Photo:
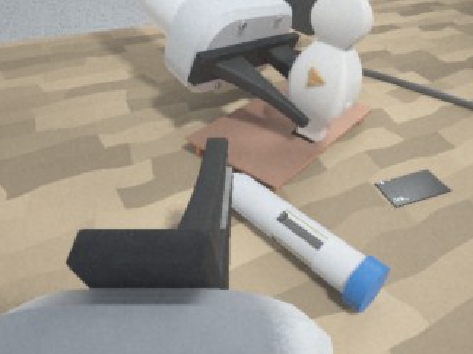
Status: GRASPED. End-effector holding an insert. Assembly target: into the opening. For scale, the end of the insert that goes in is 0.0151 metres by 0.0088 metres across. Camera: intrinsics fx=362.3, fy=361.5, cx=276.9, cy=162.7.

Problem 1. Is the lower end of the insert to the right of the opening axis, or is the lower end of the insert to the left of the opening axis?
right

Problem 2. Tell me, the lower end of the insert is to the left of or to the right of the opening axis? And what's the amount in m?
0.003 m right

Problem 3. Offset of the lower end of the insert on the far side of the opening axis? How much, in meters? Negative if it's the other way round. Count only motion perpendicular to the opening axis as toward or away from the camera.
-0.001

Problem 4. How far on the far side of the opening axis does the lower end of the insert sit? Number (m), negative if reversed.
-0.001

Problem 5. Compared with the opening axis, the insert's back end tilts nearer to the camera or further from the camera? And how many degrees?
4.2° further

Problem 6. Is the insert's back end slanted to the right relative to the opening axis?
yes

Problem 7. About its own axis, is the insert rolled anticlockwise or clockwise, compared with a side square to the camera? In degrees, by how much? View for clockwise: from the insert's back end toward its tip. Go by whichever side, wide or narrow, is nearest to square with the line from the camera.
23.5° clockwise

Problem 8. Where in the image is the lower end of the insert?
(310, 135)

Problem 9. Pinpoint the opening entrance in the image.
(305, 134)

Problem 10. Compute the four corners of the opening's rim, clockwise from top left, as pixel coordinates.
(289, 133), (299, 126), (321, 136), (312, 143)

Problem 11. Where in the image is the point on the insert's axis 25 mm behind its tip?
(320, 97)

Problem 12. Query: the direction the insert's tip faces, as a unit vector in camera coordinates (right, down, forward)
[-0.18, 0.81, 0.56]

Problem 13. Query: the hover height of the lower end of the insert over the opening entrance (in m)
0.001

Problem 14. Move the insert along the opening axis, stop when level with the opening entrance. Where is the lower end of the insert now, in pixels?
(310, 136)

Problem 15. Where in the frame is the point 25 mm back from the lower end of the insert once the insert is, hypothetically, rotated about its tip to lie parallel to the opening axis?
(314, 98)

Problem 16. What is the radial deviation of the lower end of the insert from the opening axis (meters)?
0.003
